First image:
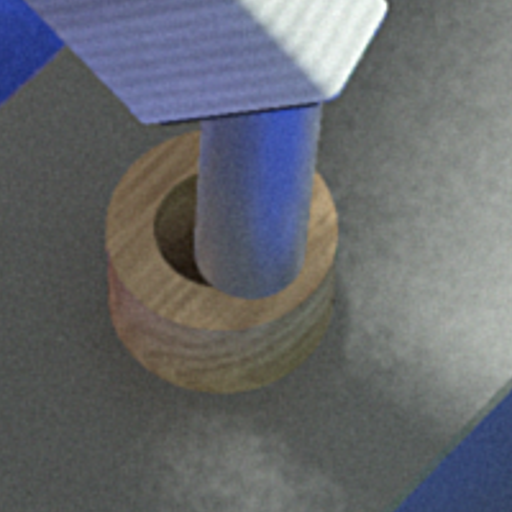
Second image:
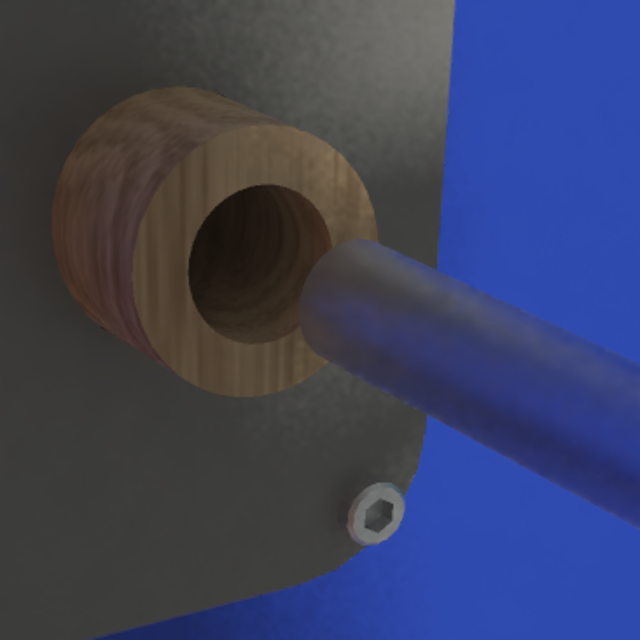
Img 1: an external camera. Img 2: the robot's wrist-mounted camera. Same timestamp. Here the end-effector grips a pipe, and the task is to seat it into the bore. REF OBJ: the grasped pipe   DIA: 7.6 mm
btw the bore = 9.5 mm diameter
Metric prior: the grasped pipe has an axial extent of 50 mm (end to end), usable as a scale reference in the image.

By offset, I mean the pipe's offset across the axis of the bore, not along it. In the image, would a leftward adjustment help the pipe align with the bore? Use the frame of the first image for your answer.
Yes
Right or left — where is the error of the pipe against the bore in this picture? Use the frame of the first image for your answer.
Right
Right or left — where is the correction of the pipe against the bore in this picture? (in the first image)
Left
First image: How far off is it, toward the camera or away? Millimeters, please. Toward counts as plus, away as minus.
+3.6 mm
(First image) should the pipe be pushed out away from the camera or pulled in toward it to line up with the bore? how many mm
pushed out away from the camera, 3.6 mm
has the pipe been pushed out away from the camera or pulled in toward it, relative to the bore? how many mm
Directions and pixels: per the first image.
pulled in toward the camera, 3.6 mm
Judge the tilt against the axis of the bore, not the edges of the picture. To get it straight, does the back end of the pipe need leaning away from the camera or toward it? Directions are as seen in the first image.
Away from the camera
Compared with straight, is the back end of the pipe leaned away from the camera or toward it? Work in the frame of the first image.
Toward the camera
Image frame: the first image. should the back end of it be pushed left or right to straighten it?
left
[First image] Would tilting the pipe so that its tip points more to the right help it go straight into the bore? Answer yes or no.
yes
